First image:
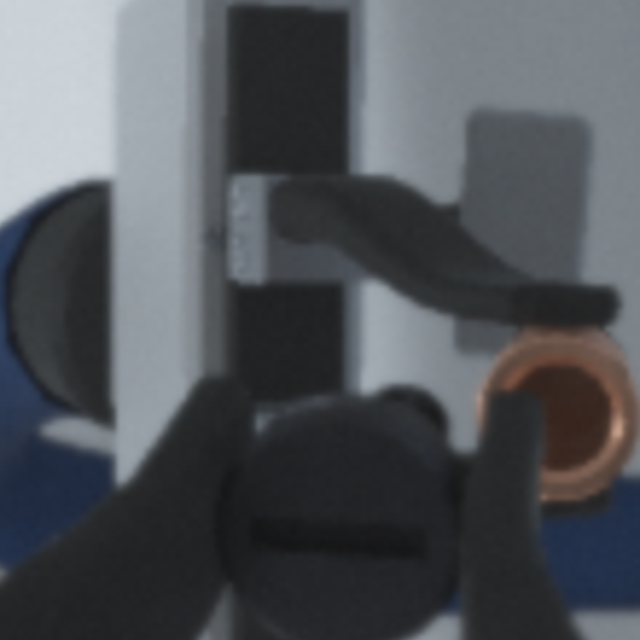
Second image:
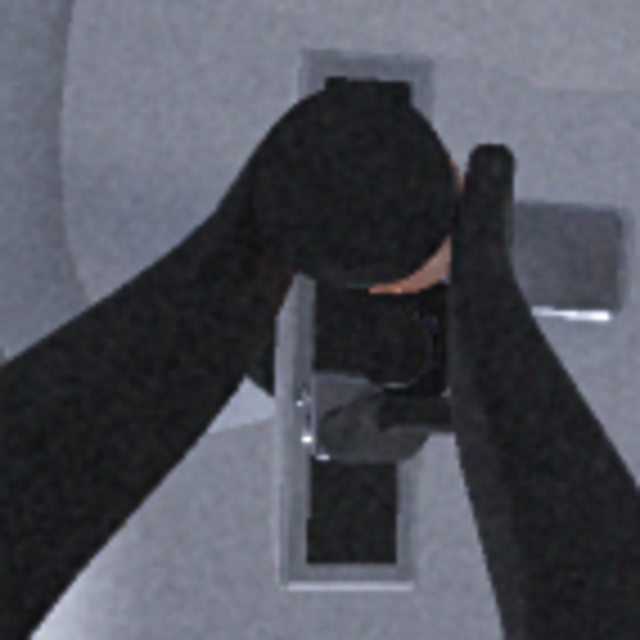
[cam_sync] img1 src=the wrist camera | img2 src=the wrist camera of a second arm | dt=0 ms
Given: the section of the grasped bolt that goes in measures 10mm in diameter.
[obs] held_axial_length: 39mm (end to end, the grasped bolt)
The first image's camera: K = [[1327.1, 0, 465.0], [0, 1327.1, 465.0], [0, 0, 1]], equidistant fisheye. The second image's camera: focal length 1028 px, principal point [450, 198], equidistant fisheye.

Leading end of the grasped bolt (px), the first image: [404, 430]
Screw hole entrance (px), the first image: [558, 419]
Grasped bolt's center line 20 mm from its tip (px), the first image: [376, 476]
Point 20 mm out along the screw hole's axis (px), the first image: [554, 452]
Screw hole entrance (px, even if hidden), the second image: [400, 216]
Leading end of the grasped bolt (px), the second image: [391, 348]
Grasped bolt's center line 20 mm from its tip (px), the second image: [406, 340]
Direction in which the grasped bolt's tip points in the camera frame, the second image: [-0.05, -0.09, -0.99]
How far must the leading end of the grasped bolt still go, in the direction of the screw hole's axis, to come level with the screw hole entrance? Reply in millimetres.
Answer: Hard to tell from this far: about 0 to 14 mm. A closer look would help.
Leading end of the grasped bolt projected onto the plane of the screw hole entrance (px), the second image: [385, 350]
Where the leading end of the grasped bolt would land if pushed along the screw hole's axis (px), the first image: [410, 423]
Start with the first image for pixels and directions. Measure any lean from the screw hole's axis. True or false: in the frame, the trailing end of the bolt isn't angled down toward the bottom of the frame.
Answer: False
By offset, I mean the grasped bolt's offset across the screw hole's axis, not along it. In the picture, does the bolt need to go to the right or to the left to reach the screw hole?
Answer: It needs to go to the right.
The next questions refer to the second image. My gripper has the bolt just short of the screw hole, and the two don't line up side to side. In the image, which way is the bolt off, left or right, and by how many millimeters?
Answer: Left, 1.8 mm
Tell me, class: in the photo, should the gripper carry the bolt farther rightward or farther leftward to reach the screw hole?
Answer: It should carry it farther rightward.
